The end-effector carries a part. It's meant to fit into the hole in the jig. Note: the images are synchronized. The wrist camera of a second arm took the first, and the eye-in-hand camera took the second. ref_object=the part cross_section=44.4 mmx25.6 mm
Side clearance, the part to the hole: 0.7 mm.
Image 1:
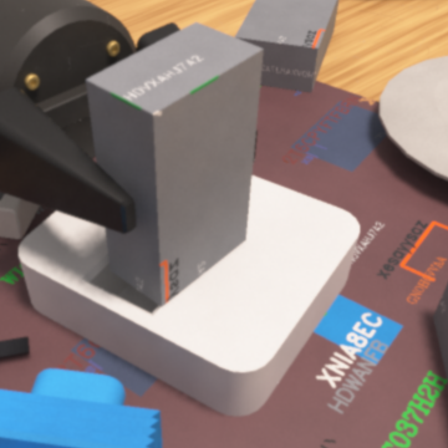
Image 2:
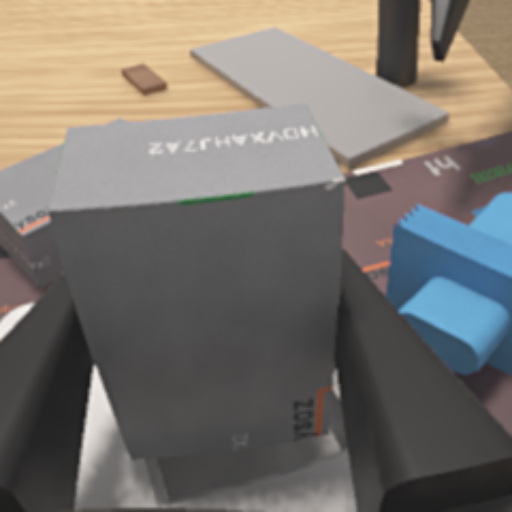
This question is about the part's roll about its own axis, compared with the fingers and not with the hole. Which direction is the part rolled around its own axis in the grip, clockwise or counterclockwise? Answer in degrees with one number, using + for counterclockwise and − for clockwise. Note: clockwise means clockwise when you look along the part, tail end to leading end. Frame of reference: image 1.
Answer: +7
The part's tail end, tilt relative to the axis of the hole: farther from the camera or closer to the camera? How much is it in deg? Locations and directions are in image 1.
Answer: 0°
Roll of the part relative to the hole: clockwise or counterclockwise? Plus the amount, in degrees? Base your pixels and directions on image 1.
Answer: Clockwise, 10°
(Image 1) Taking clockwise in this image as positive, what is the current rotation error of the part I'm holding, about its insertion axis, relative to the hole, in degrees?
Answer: +10°
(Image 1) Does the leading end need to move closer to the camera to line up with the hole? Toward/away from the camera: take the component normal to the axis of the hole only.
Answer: No
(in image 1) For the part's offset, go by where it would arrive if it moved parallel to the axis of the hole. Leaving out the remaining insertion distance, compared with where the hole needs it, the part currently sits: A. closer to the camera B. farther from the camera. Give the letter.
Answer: A
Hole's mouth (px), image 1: (157, 254)
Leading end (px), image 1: (179, 255)
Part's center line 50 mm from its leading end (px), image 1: (177, 137)
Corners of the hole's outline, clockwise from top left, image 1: (88, 278), (162, 206), (222, 232), (151, 310)
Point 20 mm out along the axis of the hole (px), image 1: (155, 212)
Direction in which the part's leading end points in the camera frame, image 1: [0.03, 0.67, 0.75]
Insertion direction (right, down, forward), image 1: [0.03, 0.67, 0.75]
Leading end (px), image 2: (223, 407)
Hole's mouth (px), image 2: (248, 425)
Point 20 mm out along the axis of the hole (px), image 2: (244, 378)
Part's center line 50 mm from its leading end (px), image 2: (203, 260)
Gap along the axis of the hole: 0.2 mm
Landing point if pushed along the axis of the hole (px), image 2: (223, 407)
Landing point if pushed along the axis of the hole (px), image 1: (179, 255)
